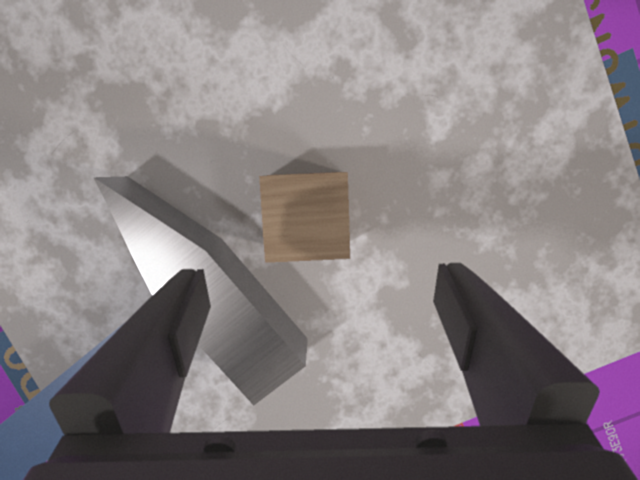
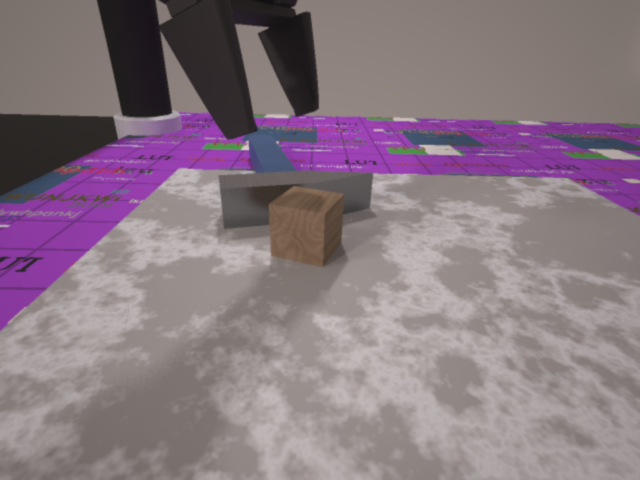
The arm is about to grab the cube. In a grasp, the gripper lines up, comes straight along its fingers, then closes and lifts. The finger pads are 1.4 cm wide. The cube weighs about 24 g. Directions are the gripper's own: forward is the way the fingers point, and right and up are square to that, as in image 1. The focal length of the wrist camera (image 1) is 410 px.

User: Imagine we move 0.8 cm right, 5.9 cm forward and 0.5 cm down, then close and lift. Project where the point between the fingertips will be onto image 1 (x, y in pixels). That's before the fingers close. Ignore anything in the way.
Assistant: (337, 211)

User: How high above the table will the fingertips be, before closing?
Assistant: 2.0 cm

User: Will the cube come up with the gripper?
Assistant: Yes
